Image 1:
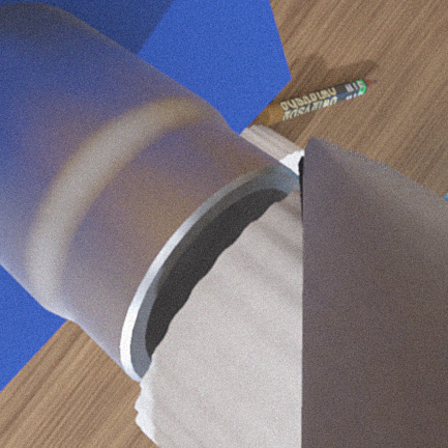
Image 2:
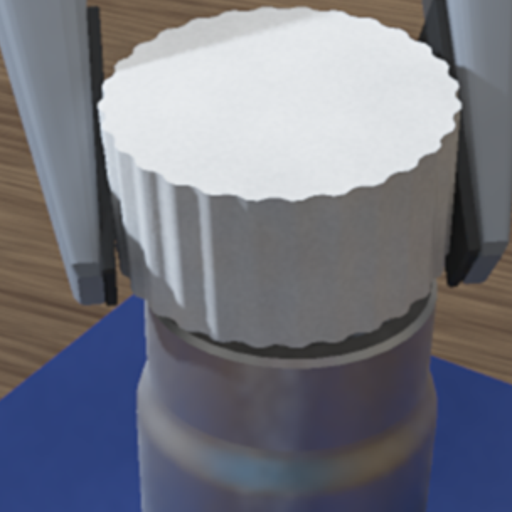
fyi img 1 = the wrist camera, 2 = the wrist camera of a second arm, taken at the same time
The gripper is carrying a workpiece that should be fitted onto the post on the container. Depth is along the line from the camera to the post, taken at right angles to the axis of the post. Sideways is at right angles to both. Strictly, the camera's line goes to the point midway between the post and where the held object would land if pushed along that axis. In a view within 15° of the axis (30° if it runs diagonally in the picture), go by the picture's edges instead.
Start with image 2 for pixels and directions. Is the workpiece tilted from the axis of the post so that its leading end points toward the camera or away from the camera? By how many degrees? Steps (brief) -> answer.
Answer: Leading end at [282, 237]
20 mm back along its center line: [280, 116]
If it were straight, that would be at [285, 109]
The difference has a component of 6.5 px toward the camera
At about 3.5 px/mm, that's 6.5 / 3.5 = 1.9 mm
Its back end leans asin(1.9 / 20) = 5° that way, so its leading end points away from the camera
So: Away, 5°
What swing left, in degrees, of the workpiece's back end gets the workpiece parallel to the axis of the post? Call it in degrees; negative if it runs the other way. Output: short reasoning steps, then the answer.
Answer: Leading end at [282, 237]
20 mm back along its center line: [280, 116]
If it were straight, that would be at [285, 109]
The difference has a component of 5.5 px left
At about 7.59 px/mm, that's 5.5 / 7.59 = 0.7 mm
Its back end leans asin(0.7 / 20) = 2° that way, so its leading end points right
So: -2
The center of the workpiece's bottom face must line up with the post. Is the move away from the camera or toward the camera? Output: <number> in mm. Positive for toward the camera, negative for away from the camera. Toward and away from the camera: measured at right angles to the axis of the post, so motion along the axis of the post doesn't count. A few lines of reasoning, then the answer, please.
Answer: Image 2: leading end at [282, 237], post at [291, 275]
Image 1: leading end at [245, 306], post at [226, 278]
Let g be the gap along the axis, d the offset away from image 2's camera, and s the offset to the right in image 2
s ≈ -1.3 mm
In image 2 it looks 5.2 mm out along the axis: 0.83 g + 0.55 d = 5.2
In image 1 it looks 5.1 mm out along the axis: 0.91 g - 0.38 d - 0.17 s = 5.1
Solving: g = 5.7 mm, d = 0.8 mm
So: 0.8
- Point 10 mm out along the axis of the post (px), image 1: [271, 315]
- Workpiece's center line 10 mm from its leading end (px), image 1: [293, 345]
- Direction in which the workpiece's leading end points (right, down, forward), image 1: [-0.77, -0.51, 0.38]
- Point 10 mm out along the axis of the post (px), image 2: [292, 215]
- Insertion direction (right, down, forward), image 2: [-0.03, 0.79, 0.61]
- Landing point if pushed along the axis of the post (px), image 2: [281, 271]
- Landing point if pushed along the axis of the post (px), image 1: [220, 286]
